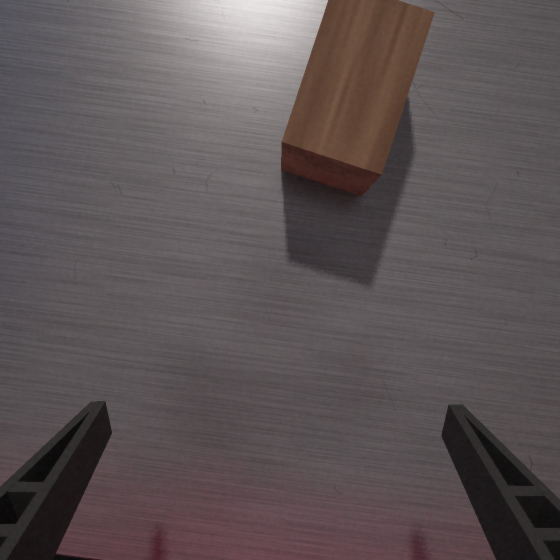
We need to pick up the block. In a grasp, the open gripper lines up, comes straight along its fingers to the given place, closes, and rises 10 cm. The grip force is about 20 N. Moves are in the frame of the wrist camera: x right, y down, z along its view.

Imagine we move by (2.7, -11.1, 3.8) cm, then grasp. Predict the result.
It's held firmly, and lifts cleanly.

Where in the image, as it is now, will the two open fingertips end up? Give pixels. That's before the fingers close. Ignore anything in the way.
(221, 98) and (475, 101)

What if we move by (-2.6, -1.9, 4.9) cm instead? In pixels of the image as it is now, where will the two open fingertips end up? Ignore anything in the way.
(96, 330) and (335, 333)

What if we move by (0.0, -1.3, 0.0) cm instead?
(108, 374) and (445, 377)

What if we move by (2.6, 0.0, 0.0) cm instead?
(199, 416) and (533, 419)
